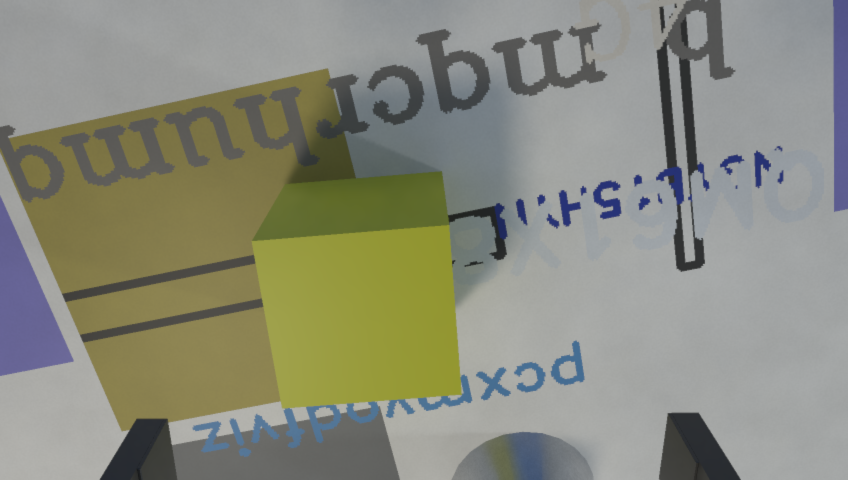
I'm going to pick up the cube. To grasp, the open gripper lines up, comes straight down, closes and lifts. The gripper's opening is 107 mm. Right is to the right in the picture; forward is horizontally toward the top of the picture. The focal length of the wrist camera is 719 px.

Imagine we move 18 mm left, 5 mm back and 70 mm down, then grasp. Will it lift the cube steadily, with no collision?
Yes.

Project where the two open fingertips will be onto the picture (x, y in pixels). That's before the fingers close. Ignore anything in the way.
(188, 322) and (532, 319)

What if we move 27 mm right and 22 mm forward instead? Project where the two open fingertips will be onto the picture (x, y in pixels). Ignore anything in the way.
(288, 360) and (802, 355)

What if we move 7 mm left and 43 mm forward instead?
(112, 272) and (655, 267)

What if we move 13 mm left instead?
(115, 452) and (605, 446)

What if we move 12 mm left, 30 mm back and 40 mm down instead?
(189, 449) and (565, 445)

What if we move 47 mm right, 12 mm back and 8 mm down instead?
(390, 470) and (841, 464)
